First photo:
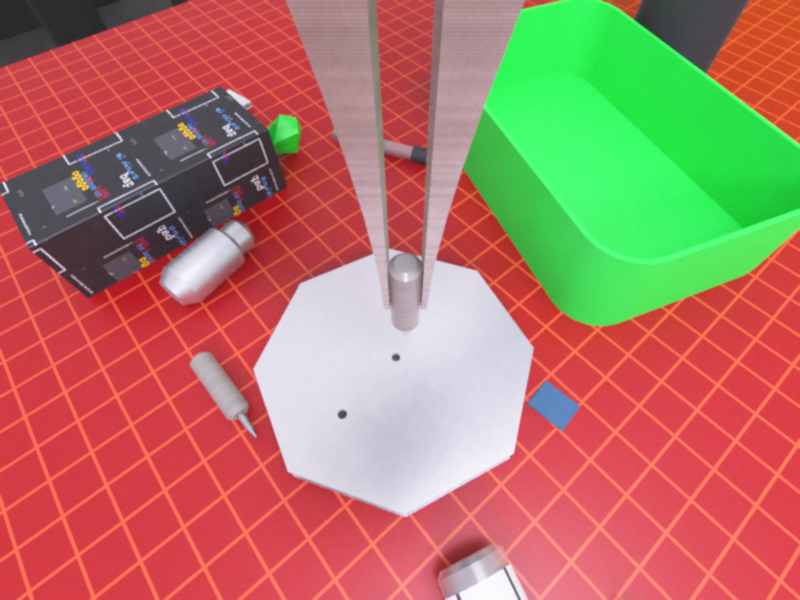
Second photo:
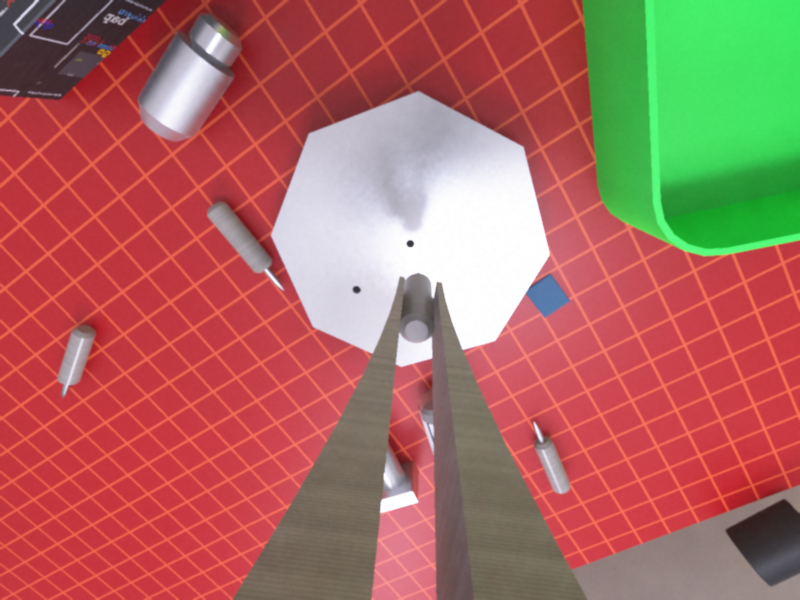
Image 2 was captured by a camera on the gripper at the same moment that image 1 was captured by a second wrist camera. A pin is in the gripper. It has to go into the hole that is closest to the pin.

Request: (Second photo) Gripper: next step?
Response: Move the pin 4.5 mm to the left and 4.6 mm toward the top of the picture. Then slide it straight in.
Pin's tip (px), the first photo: (405,336)
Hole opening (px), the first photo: (395,357)
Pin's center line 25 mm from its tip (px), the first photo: (405,307)
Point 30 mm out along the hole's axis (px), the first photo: (393,327)
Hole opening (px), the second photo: (410,243)
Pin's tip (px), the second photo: (418,272)
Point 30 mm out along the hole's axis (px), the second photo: (407,261)
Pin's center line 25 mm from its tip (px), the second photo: (417,295)
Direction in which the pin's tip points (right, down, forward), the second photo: [0.04, -0.39, 0.92]
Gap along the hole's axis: 29.8 mm
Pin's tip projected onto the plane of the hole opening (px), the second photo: (419,253)
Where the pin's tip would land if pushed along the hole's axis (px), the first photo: (406,365)
